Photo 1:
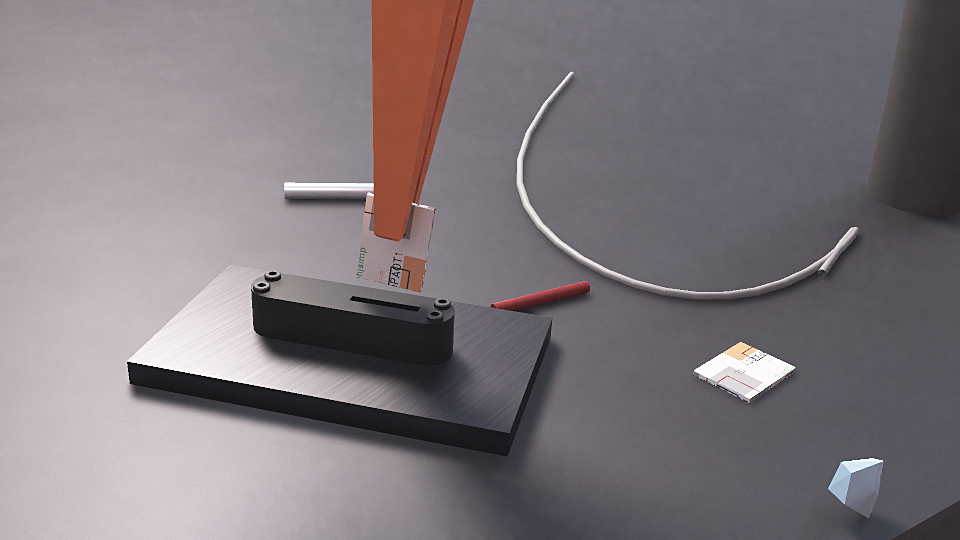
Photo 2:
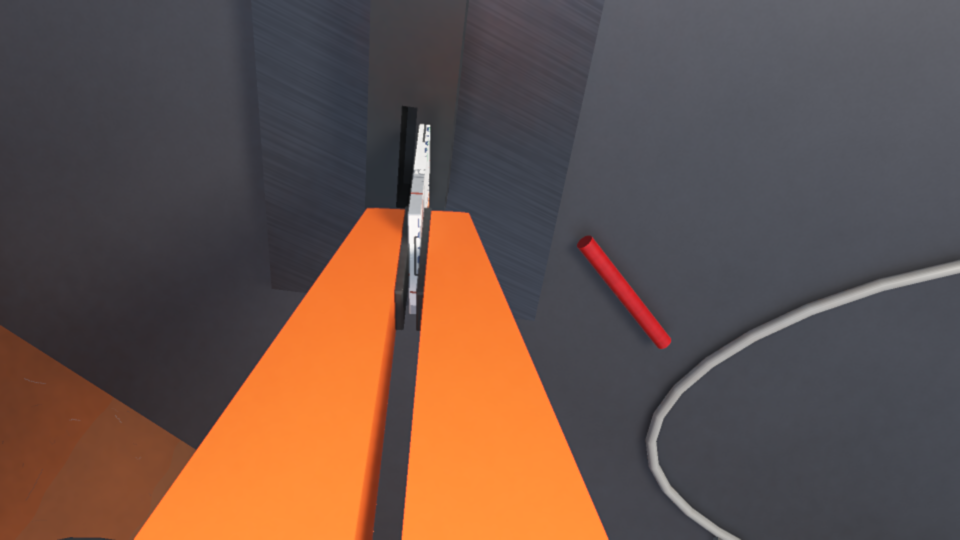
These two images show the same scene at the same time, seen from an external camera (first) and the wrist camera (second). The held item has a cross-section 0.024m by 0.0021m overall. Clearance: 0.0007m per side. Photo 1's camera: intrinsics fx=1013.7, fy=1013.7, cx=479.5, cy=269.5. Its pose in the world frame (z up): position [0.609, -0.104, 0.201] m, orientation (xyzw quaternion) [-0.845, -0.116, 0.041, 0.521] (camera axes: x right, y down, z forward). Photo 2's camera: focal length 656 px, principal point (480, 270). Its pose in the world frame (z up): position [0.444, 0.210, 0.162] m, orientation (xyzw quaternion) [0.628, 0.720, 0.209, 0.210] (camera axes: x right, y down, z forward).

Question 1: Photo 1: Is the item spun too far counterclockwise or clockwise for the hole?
Counterclockwise

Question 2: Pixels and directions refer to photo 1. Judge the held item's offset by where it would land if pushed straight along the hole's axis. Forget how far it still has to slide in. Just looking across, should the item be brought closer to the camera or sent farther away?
closer

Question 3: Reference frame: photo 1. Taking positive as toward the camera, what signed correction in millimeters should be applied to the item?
+4.6 mm

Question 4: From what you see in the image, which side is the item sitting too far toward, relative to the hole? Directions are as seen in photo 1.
The right

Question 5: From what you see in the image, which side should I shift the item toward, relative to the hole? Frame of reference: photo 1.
The left

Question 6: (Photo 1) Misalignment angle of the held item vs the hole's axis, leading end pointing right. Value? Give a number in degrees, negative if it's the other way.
-6.9

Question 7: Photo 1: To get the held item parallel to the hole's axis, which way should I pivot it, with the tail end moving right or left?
Left
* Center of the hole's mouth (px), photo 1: (384, 303)
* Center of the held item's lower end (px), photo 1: (388, 283)
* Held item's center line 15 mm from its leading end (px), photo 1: (394, 245)
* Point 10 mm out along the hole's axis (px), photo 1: (385, 278)
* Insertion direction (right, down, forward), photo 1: [-0.05, 0.89, 0.45]
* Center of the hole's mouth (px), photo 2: (406, 160)
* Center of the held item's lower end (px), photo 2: (424, 173)
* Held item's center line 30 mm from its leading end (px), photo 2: (415, 261)
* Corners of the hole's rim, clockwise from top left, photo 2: (401, 105), (417, 107), (410, 209), (395, 207)
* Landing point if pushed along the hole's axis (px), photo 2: (427, 162)
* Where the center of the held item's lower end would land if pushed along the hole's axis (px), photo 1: (388, 297)

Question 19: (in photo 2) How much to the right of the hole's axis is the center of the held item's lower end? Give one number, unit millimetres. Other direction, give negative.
4.7
